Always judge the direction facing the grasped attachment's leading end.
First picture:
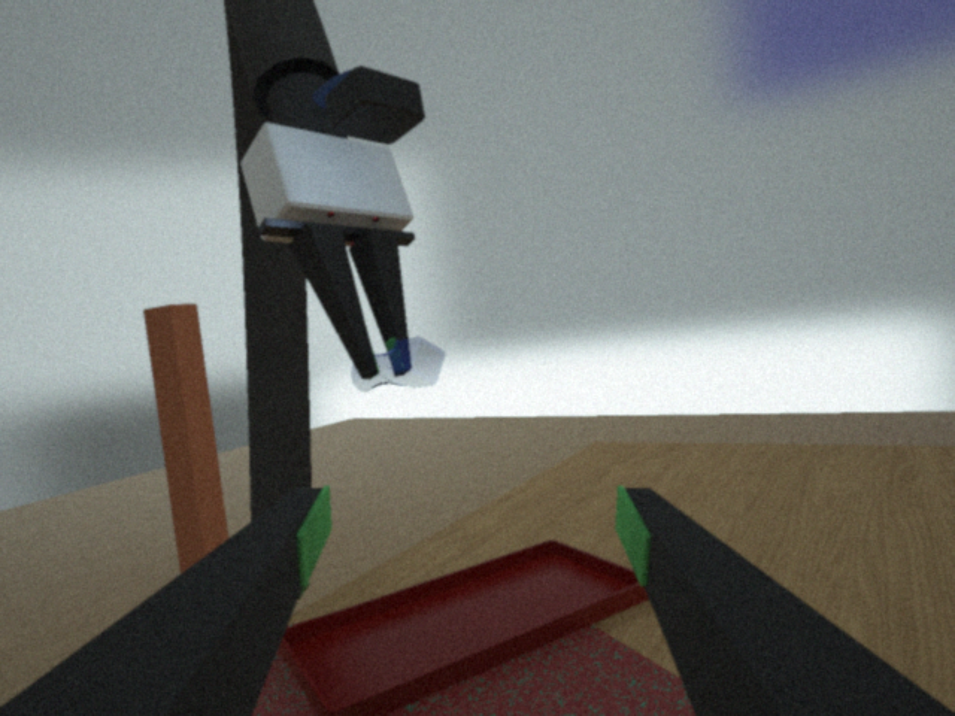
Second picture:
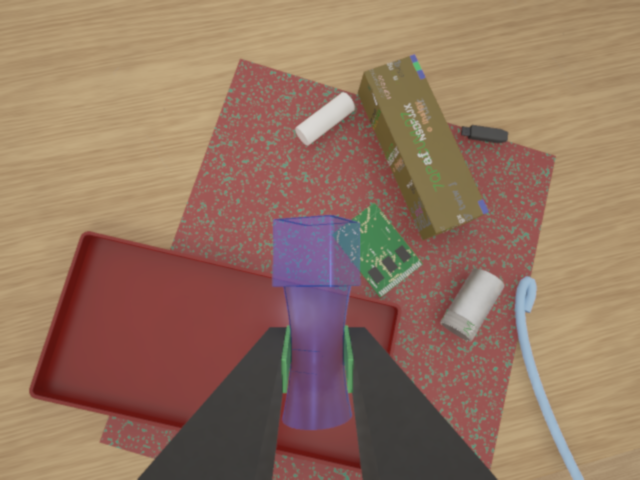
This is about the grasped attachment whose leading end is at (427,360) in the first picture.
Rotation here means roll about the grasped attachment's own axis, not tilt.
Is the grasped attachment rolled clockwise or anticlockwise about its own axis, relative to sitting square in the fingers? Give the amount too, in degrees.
28° clockwise
